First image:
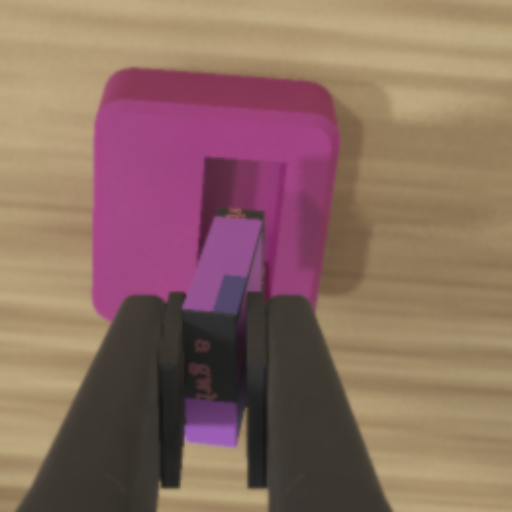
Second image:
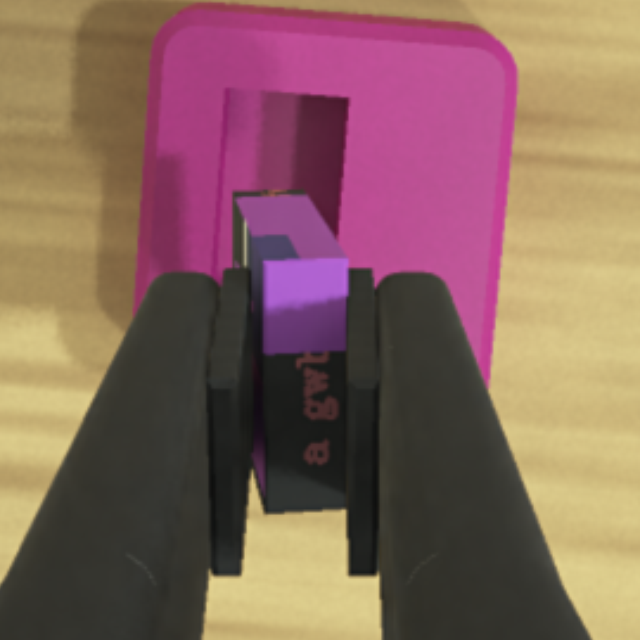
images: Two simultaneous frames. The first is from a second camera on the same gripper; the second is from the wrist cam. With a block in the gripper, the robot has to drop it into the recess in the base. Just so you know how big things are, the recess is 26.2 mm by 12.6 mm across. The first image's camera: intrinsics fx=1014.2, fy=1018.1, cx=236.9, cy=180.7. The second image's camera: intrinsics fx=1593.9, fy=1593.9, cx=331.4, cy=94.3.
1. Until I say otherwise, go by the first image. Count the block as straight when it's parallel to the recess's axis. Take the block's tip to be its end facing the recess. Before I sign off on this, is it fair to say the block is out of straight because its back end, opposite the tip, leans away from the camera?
No
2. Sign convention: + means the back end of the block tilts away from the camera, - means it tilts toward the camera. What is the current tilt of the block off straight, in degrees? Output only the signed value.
-2
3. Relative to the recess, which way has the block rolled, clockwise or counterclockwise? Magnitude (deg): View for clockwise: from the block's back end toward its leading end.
5° counterclockwise
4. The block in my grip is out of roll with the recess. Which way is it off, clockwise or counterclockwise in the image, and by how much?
Counterclockwise, by 5°.
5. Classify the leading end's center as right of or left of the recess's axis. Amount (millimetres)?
0.4 mm right
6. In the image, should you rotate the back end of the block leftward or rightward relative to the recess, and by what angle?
Rightward, 9°
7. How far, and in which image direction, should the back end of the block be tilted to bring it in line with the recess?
9° to the right
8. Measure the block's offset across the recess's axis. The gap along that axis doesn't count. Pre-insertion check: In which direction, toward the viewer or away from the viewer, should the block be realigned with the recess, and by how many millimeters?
Away from the viewer, 3.8 mm
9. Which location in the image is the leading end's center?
(241, 270)
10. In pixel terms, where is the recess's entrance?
(238, 233)
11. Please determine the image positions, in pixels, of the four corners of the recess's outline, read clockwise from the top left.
(204, 156), (287, 162), (270, 303), (194, 298)
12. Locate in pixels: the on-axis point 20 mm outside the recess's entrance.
(238, 309)
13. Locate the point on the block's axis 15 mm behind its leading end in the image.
(223, 332)
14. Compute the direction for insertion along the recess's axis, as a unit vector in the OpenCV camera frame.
[0.01, -0.49, 0.87]
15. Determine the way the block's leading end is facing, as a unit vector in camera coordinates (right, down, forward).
[0.16, -0.46, 0.88]
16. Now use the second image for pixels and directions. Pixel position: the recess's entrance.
(277, 220)
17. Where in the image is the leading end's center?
(267, 297)
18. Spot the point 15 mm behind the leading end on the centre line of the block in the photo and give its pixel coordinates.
(289, 347)
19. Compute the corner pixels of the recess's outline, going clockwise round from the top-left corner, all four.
(224, 87), (349, 97), (328, 351), (206, 341)
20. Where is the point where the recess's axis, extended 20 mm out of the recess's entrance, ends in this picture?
(270, 266)
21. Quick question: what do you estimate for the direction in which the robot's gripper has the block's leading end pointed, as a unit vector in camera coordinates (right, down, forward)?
[-0.16, -0.15, 0.98]
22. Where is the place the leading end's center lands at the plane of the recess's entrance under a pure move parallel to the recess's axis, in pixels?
(273, 257)
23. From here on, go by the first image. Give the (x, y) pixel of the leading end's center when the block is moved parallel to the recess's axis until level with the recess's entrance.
(241, 212)
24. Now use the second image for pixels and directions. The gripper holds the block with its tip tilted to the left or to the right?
The tip is tilted to the left.
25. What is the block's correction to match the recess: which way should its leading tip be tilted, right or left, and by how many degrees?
Right, 9 degrees
